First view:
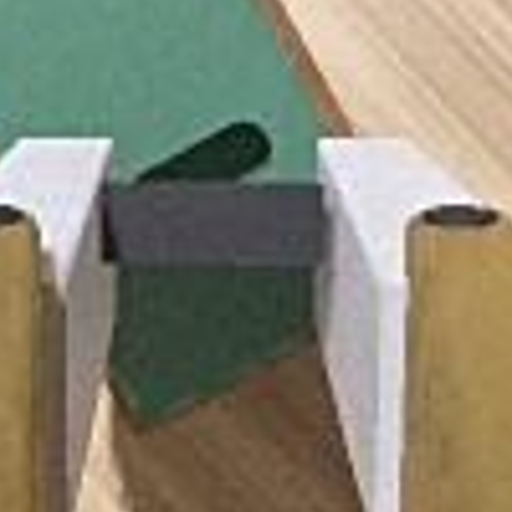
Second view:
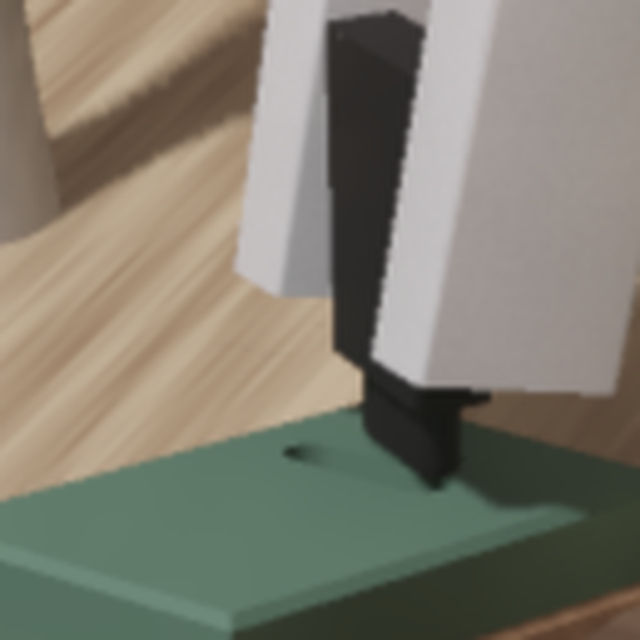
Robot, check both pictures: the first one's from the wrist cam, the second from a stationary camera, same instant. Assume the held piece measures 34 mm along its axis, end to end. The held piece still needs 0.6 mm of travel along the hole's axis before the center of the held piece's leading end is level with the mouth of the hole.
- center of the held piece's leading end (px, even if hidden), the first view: (222, 227)
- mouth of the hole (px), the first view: (199, 175)
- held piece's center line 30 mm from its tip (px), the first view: (213, 224)
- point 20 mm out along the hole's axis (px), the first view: (199, 199)
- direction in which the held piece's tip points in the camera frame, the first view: [0.06, 0.14, 0.99]
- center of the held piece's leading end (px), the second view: (412, 450)
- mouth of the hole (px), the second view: (366, 468)
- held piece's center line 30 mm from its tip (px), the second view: (405, 87)
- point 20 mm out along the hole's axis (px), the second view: (390, 221)
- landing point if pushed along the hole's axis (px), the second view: (411, 457)
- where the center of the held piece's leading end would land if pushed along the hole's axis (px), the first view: (222, 226)

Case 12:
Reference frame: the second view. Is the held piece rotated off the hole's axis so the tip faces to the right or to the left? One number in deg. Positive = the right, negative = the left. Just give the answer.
6

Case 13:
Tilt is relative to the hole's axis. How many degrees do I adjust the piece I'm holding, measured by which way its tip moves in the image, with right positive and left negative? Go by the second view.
-6°

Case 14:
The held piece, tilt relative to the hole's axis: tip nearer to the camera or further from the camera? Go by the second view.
further

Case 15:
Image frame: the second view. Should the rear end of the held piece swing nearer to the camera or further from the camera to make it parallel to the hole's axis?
further

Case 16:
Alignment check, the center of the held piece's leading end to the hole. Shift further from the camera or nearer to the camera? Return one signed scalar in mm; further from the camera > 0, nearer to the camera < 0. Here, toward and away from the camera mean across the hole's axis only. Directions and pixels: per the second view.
-4.3

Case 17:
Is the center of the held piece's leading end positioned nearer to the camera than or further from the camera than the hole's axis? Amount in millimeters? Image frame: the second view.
further, 4.3 mm

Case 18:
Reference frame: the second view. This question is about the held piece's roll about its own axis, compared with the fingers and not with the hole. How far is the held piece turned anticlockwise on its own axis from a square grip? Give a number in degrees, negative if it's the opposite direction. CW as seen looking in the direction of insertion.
0

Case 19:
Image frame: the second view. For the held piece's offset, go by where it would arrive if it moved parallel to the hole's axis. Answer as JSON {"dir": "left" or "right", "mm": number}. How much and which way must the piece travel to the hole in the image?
{"dir": "left", "mm": 3.5}

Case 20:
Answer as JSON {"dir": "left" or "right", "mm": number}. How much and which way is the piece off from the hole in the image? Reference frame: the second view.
{"dir": "right", "mm": 3.5}

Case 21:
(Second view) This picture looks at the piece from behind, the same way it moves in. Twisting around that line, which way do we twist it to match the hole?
Counterclockwise.

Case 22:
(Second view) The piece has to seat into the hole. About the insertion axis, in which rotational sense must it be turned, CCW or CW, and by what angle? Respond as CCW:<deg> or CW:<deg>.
CCW:29

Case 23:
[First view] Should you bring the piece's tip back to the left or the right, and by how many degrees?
The left, 2°

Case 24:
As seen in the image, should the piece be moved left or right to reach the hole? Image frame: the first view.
Left

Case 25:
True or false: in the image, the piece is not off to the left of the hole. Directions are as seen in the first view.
True
